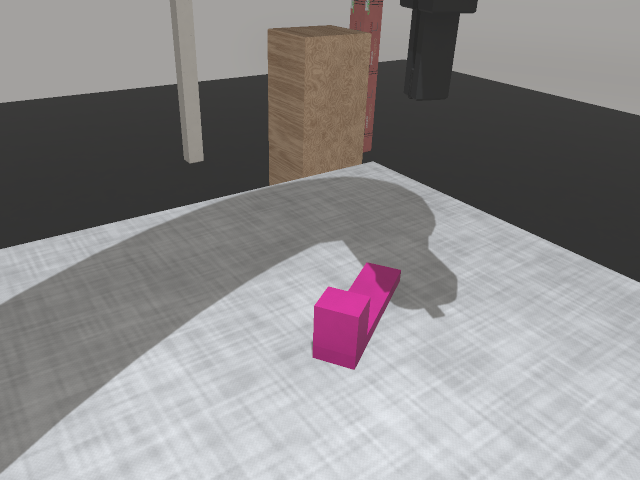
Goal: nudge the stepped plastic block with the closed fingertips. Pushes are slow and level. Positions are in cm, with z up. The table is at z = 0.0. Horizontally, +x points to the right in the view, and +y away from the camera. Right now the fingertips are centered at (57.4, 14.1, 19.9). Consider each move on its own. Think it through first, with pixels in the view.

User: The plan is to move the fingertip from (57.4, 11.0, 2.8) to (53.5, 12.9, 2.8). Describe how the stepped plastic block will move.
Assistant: Center of mass: (354, 313)
Path: (401, 354) to (344, 335)
Looking along the push, its line passes 4.6 cm left of the center of mass.
Pushing on the left turns it clockwise.
Answer: It slides, and turns clockwise by about 15° (seen from above).

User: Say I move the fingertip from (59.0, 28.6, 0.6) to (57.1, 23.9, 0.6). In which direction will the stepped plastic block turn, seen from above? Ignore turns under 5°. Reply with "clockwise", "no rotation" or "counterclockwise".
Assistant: Center of mass: (354, 313)
Path: (392, 255) to (377, 280)
The line of the push goes through the center of mass.
That leaves almost no lever to turn it.
Answer: no rotation

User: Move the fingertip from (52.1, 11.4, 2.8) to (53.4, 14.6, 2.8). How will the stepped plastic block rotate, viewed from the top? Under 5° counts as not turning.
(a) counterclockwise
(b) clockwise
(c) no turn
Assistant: Center of mass: (354, 313)
Path: (325, 349) to (342, 322)
The line of the push goes through the center of mass.
That leaves almost no lever to turn it.
Answer: c
